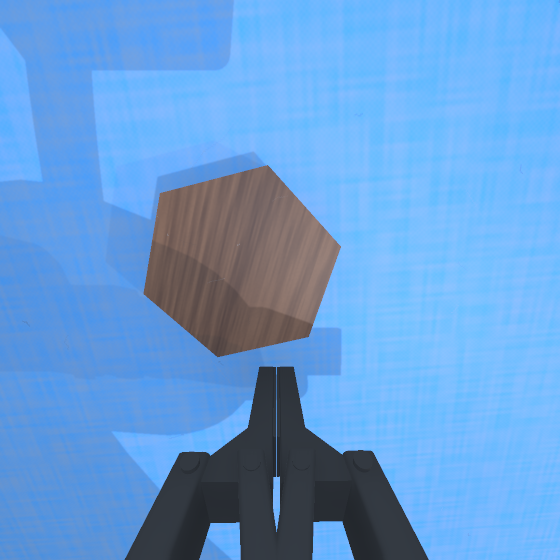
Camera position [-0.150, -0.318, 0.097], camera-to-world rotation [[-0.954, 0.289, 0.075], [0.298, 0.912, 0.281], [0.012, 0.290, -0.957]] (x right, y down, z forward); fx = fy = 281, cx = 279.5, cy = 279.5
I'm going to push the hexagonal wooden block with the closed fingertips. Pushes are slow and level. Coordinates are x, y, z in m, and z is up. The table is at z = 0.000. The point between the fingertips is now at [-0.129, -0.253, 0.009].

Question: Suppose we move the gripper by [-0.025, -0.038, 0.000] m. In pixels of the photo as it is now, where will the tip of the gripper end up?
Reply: [314, 274]

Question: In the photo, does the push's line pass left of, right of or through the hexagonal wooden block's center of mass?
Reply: Right of it

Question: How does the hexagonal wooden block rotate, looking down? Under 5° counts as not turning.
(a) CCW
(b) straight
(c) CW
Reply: a
